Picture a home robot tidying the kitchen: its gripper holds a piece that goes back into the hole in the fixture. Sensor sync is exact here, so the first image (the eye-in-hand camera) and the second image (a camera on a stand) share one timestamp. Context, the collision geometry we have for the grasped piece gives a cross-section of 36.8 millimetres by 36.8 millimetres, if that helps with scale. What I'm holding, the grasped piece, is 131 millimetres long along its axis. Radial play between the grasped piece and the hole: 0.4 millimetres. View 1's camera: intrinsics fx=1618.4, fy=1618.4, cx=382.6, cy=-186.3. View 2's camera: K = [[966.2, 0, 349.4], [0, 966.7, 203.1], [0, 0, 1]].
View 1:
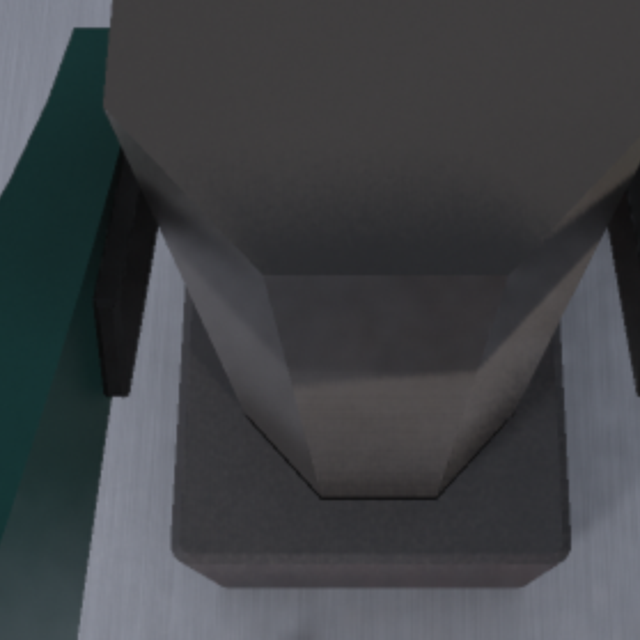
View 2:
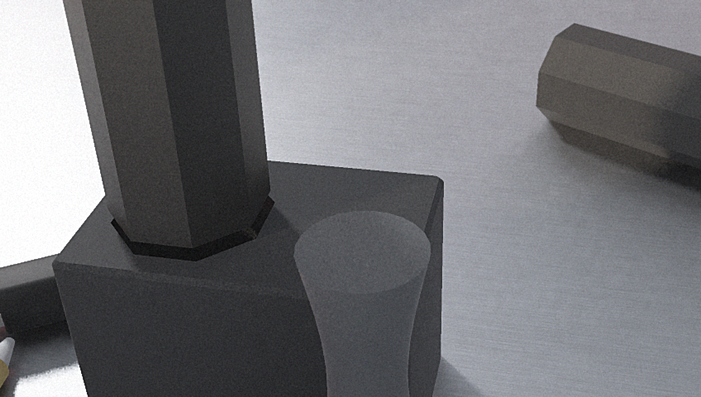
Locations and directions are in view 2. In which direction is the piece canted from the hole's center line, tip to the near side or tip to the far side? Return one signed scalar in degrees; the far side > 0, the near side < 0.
0

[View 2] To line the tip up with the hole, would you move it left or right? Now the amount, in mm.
0.3 mm right
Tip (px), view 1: [379, 353]
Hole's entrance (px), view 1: [378, 355]
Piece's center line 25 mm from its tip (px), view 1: [379, 316]
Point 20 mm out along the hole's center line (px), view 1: [378, 327]
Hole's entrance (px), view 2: [193, 212]
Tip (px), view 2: [190, 200]
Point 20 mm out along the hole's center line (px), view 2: [182, 143]
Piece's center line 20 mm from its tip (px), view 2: [179, 130]
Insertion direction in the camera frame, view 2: [0.04, 0.82, 0.56]
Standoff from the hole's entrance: 3.6 mm
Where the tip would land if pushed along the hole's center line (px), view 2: [192, 212]
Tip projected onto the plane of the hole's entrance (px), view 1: [379, 357]

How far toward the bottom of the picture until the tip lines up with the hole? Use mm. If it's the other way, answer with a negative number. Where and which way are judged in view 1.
-0.4

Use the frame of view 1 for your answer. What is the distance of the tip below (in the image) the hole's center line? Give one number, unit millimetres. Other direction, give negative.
0.4
